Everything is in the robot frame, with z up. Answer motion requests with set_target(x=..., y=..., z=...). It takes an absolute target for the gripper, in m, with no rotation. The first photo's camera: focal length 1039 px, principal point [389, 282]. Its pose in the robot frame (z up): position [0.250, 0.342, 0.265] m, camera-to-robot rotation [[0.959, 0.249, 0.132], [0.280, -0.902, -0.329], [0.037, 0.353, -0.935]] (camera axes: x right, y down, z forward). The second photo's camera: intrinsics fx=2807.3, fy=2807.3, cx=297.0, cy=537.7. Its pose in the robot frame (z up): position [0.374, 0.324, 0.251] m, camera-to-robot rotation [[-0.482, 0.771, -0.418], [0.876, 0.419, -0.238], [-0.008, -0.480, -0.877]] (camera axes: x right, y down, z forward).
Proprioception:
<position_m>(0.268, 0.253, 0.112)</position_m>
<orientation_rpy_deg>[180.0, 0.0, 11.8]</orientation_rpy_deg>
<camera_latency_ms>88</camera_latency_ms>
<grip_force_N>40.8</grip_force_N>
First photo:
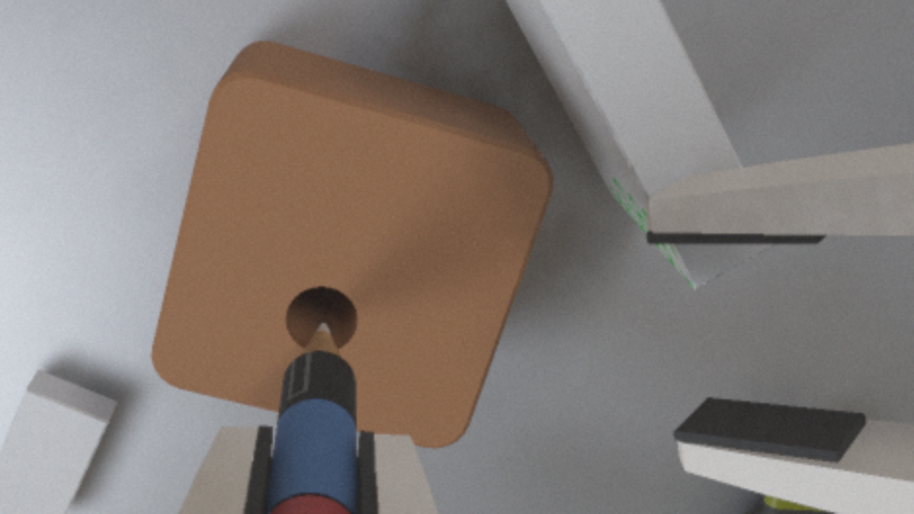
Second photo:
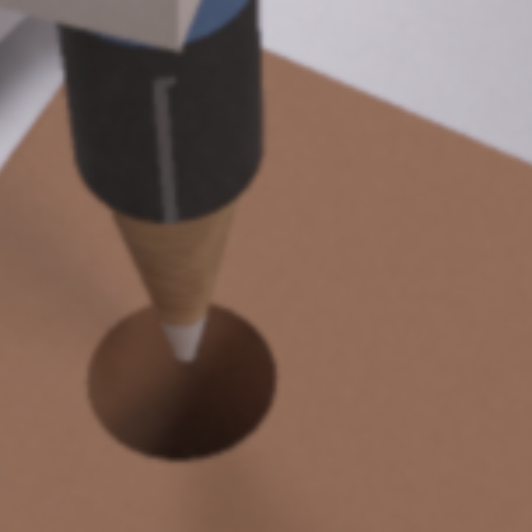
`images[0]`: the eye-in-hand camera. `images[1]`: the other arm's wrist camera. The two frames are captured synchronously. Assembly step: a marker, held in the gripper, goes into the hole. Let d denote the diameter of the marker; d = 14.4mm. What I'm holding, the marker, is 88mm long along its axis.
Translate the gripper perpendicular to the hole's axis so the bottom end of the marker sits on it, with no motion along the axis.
set_target(x=0.268, y=0.252, z=0.112)
